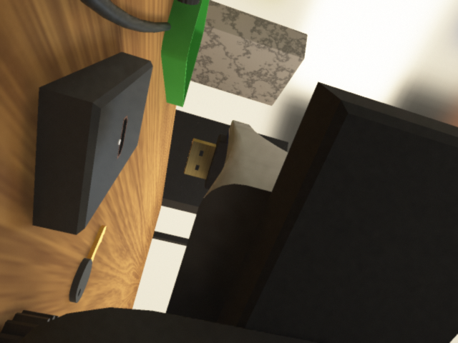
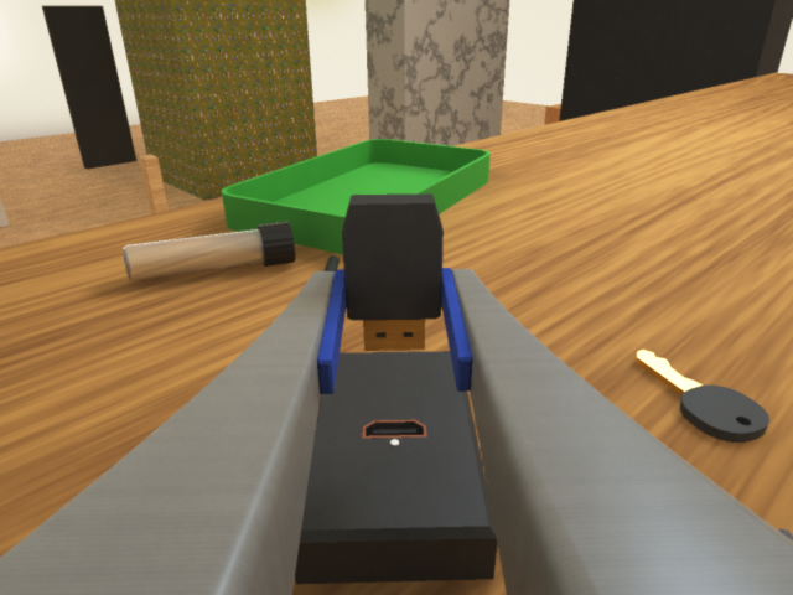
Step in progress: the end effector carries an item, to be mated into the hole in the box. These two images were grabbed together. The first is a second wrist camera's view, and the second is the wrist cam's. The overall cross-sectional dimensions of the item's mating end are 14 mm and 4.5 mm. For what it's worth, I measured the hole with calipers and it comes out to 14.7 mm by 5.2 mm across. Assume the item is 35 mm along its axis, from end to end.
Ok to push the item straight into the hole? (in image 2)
Yes. It's lined up and straight, so push it straight in.
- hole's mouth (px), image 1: (122, 136)
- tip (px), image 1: (188, 155)
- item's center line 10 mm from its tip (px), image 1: (214, 161)
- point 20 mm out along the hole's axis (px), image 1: (176, 151)
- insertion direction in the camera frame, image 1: [-0.95, -0.26, -0.15]
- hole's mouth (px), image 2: (394, 428)
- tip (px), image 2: (394, 345)
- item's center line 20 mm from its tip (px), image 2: (393, 267)
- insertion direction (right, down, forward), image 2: [0.01, 0.89, 0.45]
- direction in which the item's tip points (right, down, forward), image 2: [0.01, 0.89, 0.45]
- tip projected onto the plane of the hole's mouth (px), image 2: (395, 428)
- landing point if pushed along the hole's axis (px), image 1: (122, 137)
